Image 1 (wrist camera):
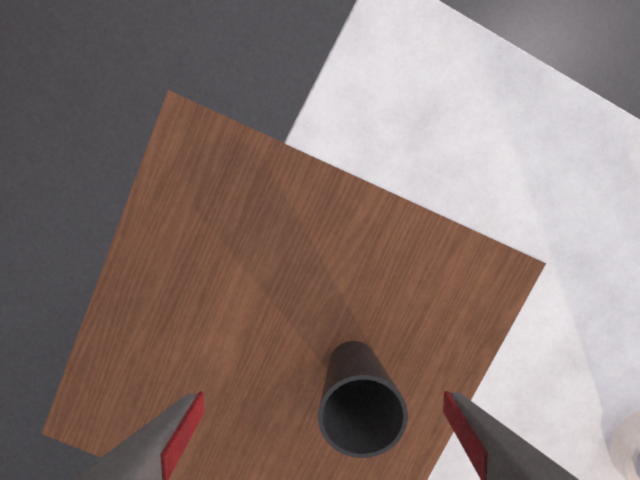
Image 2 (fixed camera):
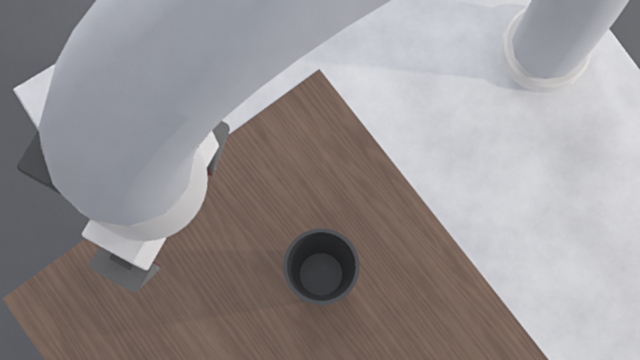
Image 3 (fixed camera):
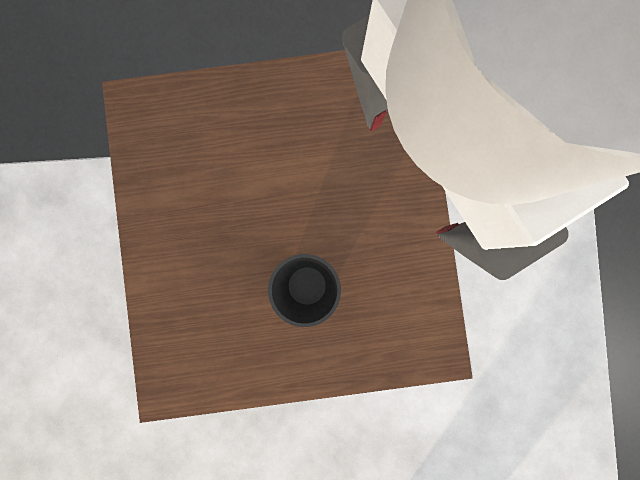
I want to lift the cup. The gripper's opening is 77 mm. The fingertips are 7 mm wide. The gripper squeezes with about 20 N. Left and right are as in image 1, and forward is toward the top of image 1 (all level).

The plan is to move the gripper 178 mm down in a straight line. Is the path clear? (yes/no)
yes
